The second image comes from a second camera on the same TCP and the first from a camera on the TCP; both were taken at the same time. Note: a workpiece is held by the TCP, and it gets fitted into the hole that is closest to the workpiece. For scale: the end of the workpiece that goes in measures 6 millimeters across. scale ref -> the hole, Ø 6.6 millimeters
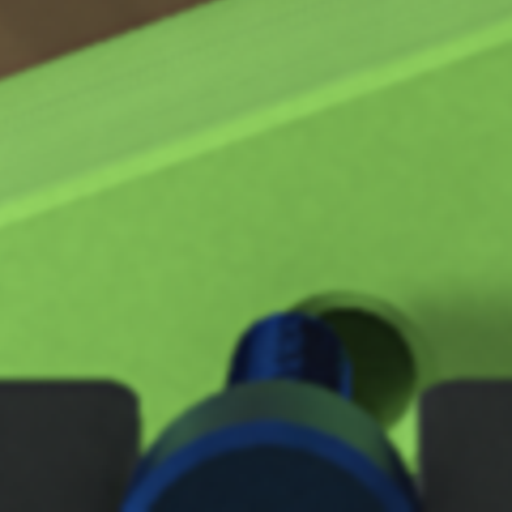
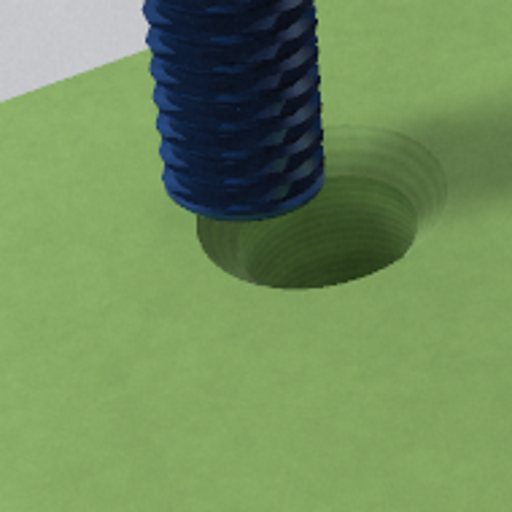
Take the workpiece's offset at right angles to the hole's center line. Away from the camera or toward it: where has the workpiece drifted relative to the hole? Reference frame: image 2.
Away from it

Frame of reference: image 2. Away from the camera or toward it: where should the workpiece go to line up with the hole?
Toward it

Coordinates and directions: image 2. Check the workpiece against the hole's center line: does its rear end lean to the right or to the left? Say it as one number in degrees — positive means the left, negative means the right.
-9

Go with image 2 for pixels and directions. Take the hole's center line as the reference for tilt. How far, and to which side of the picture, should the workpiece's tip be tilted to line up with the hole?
9° to the right

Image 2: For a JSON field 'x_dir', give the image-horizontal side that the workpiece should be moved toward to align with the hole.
right

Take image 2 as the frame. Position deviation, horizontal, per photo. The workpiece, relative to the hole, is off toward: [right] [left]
Left

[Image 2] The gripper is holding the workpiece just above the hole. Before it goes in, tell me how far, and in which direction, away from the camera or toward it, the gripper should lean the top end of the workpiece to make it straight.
7 degrees, toward the camera

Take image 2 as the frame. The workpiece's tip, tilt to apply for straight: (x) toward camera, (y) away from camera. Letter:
y
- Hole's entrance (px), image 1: (346, 385)
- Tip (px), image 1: (289, 372)
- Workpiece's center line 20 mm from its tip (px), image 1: (275, 506)
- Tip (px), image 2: (244, 183)
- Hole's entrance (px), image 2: (321, 204)
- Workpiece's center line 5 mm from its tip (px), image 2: (232, 41)
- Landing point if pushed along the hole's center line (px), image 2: (249, 200)
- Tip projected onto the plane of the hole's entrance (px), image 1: (291, 366)

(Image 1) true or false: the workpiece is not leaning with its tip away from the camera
false
